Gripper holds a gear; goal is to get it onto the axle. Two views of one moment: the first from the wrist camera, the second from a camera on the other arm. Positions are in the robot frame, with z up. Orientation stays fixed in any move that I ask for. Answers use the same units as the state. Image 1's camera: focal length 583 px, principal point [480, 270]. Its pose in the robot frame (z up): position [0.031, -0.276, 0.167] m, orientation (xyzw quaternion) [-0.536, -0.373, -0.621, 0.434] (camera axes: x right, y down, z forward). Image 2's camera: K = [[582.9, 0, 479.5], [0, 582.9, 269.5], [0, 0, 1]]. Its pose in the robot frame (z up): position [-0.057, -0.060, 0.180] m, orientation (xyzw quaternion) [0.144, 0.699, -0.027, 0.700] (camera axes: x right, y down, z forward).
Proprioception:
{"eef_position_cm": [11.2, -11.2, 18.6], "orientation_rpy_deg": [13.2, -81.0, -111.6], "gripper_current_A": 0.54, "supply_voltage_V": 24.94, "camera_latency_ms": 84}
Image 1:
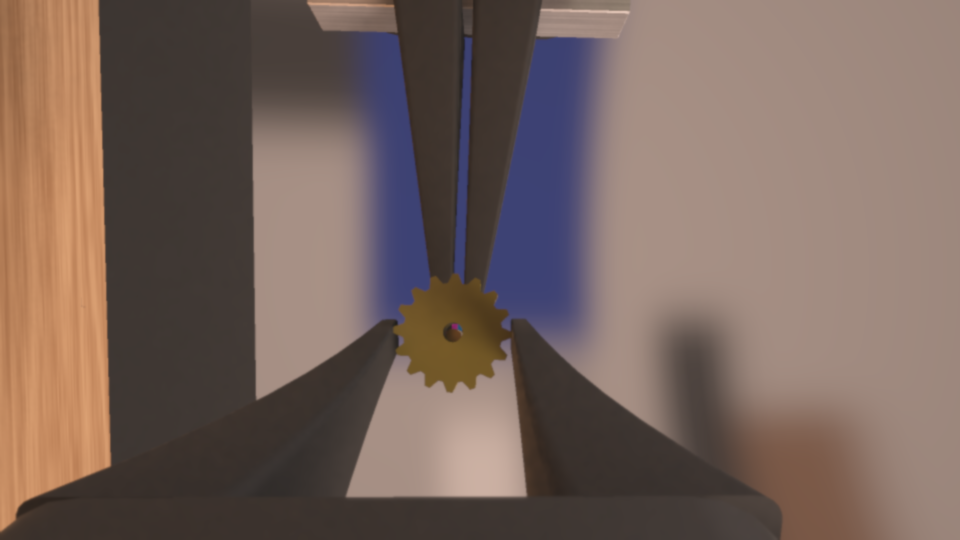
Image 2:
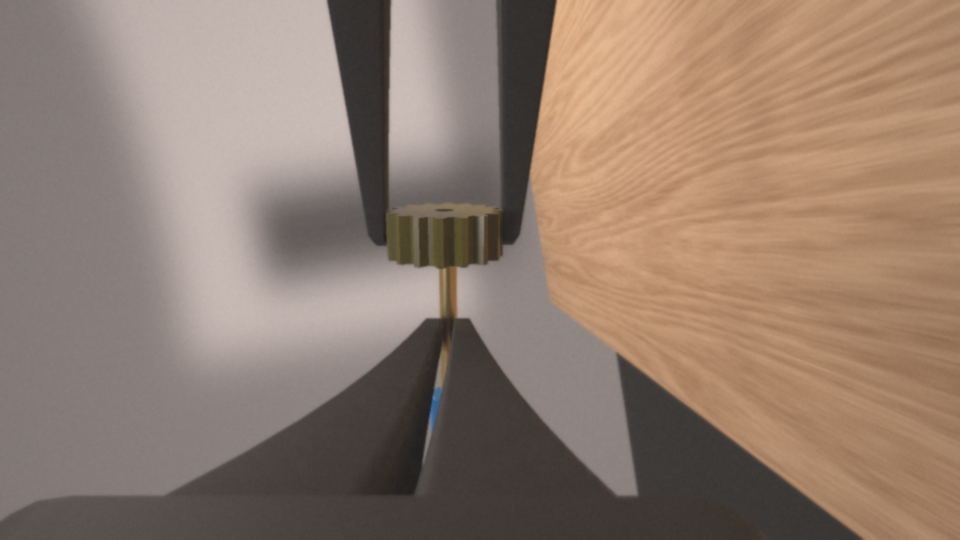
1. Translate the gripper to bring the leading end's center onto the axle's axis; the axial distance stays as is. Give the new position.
[11.3, -11.2, 18.5]
